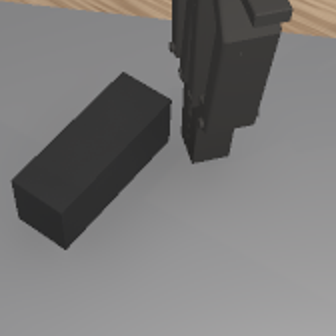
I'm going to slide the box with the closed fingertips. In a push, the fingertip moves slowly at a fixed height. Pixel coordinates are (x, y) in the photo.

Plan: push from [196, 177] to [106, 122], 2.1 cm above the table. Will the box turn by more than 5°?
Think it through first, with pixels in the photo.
In the photo, it goes mostly left.
The center of mass is at [94, 159]. Projected to the push's height, it's at [94, 151].
The push's line passes above the center of mass.
Pushing left, above the center of mass, turns it counterclockwise.
Answer: Yes
